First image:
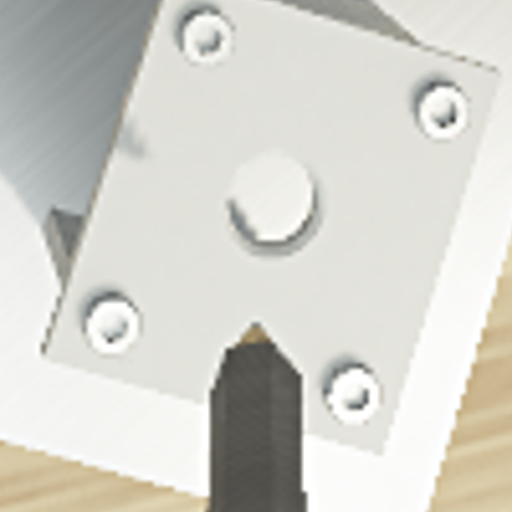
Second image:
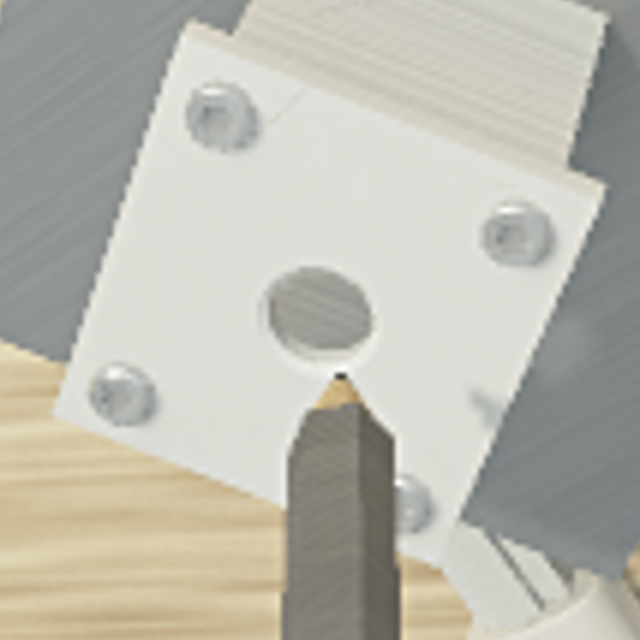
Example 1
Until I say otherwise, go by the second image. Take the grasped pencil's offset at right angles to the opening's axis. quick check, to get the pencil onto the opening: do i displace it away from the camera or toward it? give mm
away from the camera, 7 mm
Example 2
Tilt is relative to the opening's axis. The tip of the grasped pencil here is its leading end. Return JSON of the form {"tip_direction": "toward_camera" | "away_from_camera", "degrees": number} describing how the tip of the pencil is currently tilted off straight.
{"tip_direction": "away_from_camera", "degrees": 7}
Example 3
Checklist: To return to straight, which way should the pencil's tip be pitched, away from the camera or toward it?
The tip should be pitched 7° toward the camera.
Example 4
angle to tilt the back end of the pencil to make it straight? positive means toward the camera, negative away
-7°
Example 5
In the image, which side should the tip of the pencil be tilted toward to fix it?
Right
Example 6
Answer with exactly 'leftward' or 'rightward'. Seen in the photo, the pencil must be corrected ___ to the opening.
leftward
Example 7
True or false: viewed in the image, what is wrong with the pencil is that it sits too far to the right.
True
